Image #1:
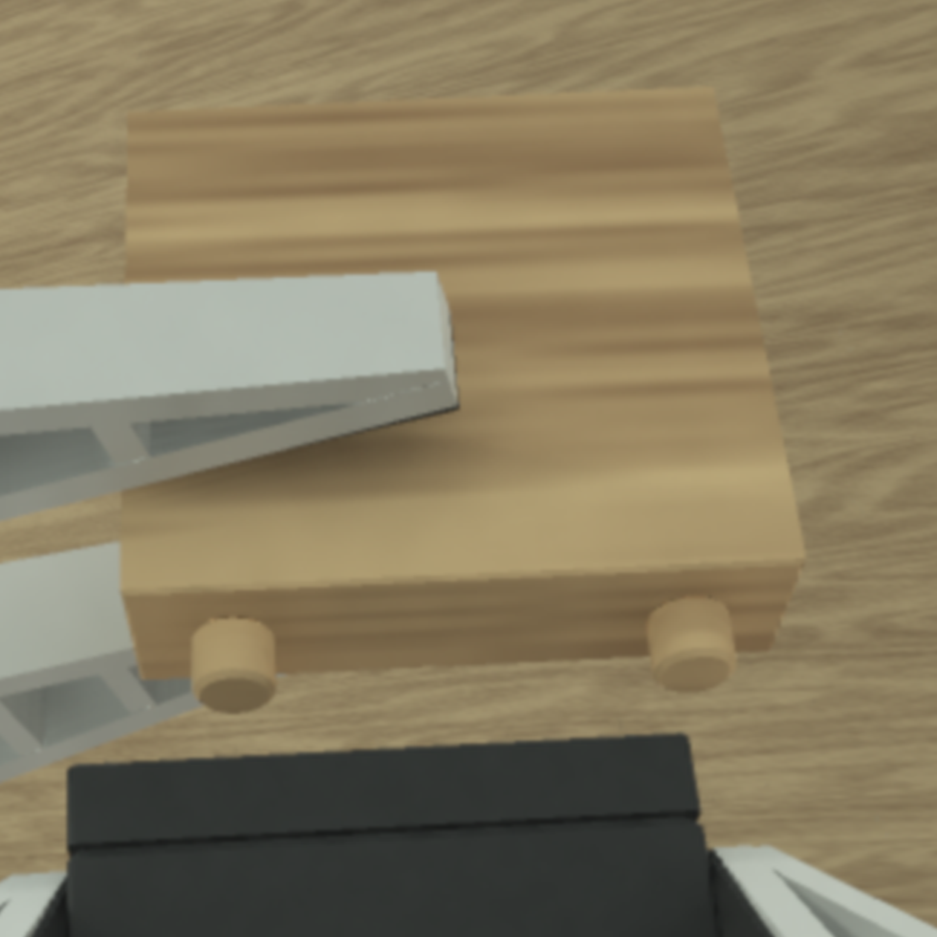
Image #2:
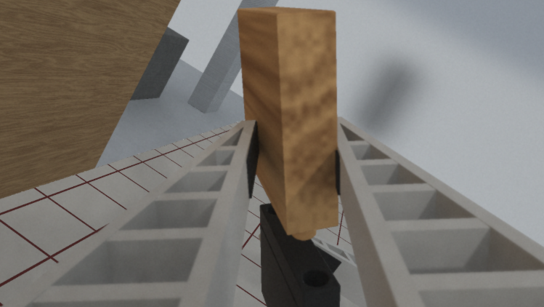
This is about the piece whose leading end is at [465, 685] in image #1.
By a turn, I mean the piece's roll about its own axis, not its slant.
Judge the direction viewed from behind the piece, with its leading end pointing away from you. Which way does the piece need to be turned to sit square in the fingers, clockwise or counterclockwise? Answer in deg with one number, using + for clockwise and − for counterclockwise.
15.3
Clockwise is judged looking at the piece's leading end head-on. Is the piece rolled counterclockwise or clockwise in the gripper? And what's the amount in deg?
Clockwise, 15.3°
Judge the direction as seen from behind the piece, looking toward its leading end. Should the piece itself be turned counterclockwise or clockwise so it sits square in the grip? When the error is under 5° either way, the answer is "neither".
Clockwise
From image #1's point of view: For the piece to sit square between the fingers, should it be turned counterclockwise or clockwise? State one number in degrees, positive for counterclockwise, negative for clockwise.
15.3
